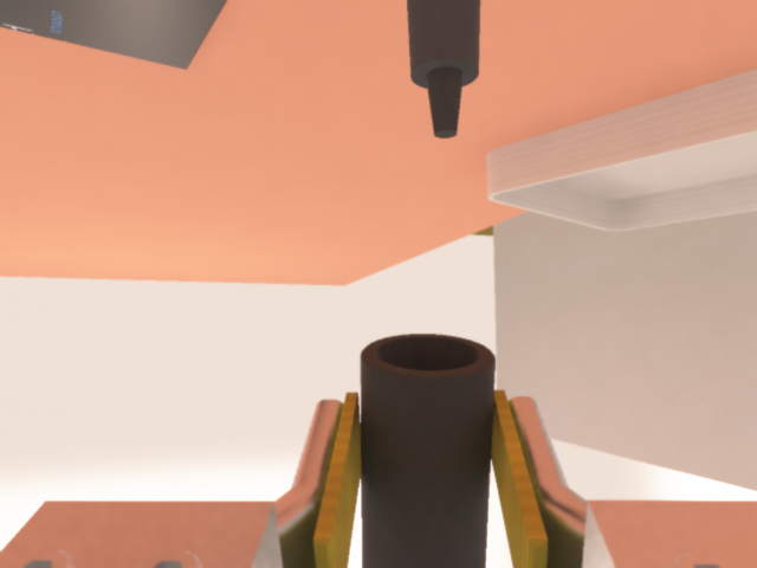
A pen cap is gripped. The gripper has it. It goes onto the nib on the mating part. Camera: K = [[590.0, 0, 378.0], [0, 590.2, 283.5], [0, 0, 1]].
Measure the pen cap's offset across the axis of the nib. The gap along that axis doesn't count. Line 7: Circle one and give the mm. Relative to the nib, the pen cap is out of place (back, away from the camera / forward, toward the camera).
Forward, toward the camera, 14.1 mm
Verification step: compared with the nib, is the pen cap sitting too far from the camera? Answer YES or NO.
NO
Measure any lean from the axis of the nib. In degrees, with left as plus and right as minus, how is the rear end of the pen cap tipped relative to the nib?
+2°
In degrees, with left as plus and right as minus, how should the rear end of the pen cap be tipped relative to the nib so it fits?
-2°
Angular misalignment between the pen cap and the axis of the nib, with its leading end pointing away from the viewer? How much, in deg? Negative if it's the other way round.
-18
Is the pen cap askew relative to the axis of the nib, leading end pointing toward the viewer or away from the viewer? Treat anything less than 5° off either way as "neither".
Toward
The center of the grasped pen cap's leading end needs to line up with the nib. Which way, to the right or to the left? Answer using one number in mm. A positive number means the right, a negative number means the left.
+2.8
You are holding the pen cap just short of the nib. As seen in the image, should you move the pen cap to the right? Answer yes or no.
Yes
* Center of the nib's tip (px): (445, 134)
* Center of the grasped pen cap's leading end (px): (427, 352)
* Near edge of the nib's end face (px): (445, 130)
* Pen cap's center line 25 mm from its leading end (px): (423, 535)
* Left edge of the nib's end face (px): (434, 134)
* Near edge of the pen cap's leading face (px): (425, 376)
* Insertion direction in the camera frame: [0.00, -0.99, 0.10]
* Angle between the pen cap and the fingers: 83°
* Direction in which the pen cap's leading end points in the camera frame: [0.00, -0.98, -0.21]
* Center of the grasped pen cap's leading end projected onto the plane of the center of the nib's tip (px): (424, 96)
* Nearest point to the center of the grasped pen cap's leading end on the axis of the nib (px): (448, 351)
